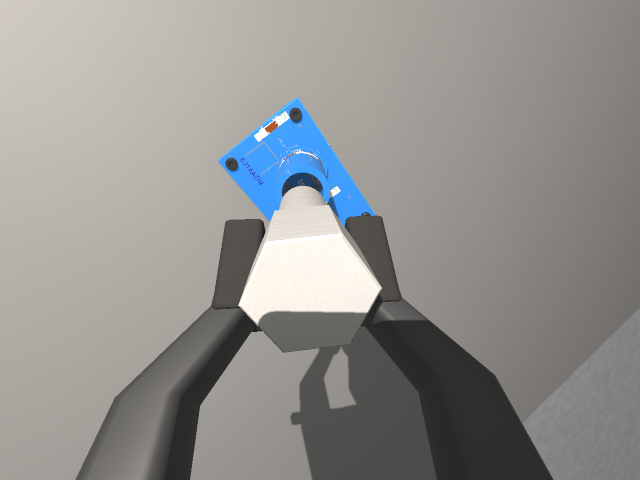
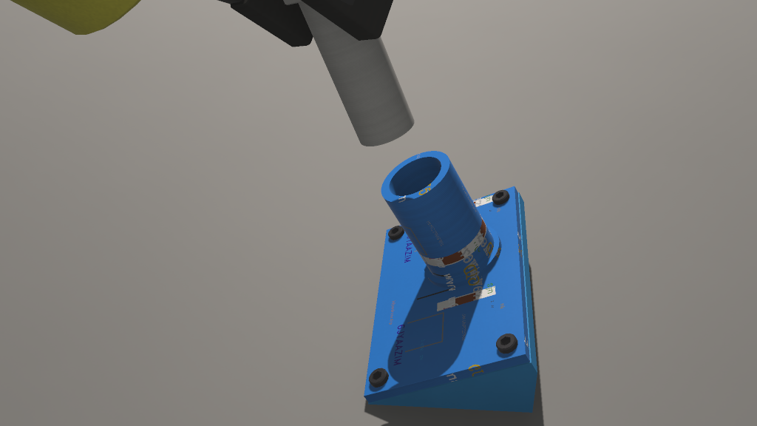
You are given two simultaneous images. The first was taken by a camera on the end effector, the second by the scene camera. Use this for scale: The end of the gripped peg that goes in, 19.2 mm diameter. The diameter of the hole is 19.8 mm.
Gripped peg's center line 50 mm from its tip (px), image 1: (306, 250)
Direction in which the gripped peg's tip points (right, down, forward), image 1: [-0.07, -0.32, 0.94]
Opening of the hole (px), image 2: (414, 176)
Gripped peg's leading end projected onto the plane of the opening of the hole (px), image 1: (302, 193)
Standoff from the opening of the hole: 20 mm
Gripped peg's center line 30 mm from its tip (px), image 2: (351, 47)
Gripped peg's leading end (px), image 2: (387, 131)
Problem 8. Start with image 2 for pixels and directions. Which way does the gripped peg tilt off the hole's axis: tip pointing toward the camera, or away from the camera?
Toward
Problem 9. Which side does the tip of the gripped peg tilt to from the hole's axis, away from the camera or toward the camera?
Toward
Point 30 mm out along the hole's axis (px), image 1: (304, 218)
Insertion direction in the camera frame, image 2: [0.47, 0.72, 0.52]
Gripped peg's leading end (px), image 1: (303, 209)
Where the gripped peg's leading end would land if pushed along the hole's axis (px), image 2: (414, 176)
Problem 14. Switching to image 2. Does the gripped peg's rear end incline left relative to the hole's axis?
No
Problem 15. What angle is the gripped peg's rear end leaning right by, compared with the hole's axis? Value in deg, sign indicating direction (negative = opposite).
+7
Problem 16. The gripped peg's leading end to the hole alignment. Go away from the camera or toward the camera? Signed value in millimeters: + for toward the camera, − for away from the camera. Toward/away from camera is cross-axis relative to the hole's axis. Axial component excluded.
0
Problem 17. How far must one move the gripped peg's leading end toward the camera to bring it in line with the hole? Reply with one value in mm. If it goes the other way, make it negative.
0
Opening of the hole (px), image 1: (302, 193)
